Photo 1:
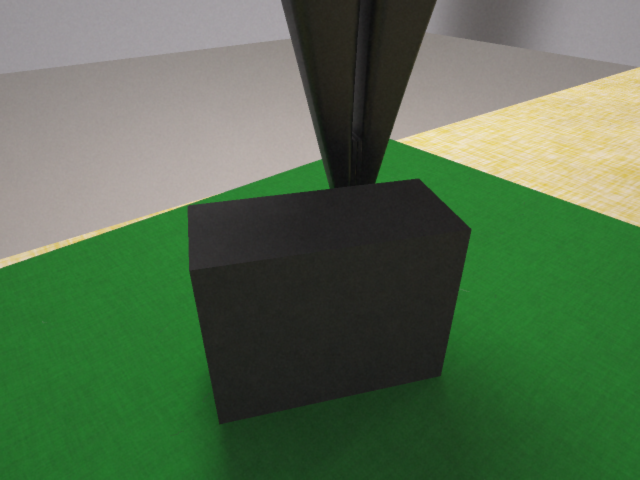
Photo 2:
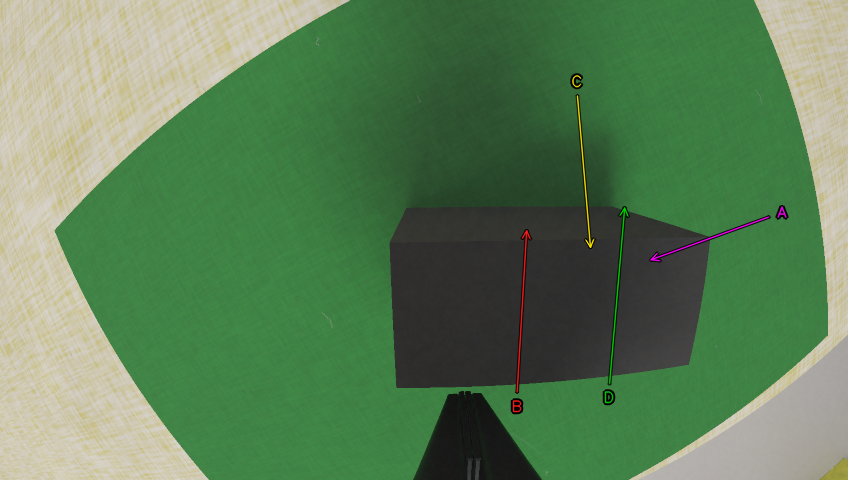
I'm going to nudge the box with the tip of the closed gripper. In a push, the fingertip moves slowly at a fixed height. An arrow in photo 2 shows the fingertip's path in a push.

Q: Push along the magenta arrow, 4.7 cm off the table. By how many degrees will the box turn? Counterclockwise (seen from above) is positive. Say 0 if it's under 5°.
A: 0
